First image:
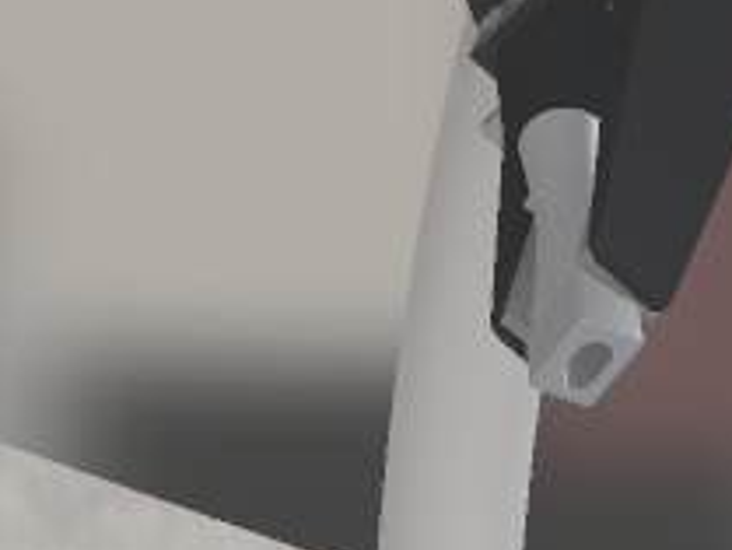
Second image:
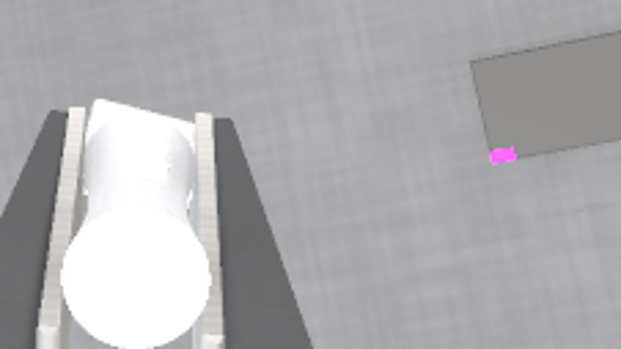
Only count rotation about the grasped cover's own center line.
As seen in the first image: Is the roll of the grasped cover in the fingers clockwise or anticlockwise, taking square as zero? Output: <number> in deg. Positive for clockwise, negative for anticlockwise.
-12
